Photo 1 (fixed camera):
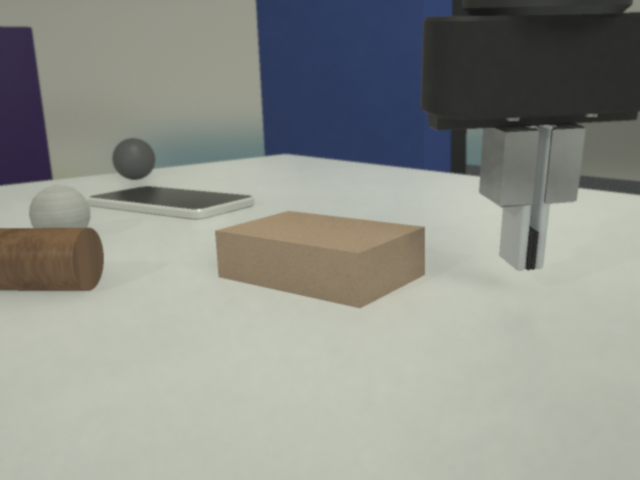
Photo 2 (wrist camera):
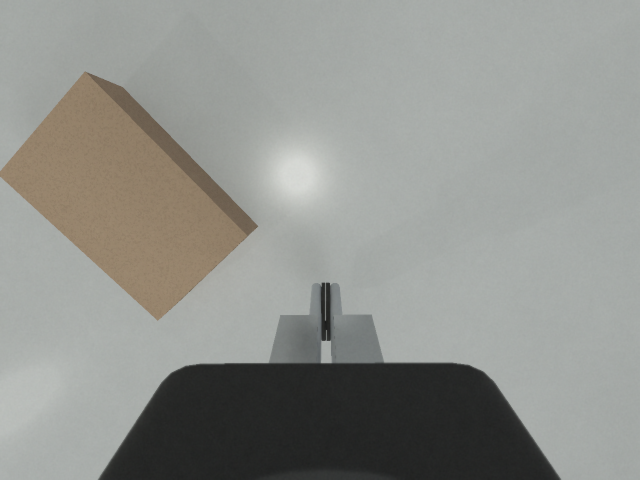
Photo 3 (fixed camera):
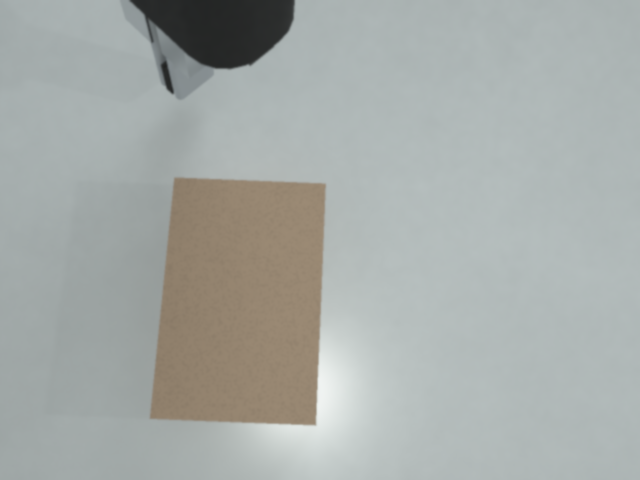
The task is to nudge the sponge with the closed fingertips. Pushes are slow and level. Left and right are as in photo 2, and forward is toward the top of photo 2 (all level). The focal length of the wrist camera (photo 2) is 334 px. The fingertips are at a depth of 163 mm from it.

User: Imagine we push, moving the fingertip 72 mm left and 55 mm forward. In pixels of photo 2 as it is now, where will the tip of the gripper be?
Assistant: (168, 186)

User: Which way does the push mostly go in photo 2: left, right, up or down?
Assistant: left

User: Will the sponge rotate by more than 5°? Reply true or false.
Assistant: true
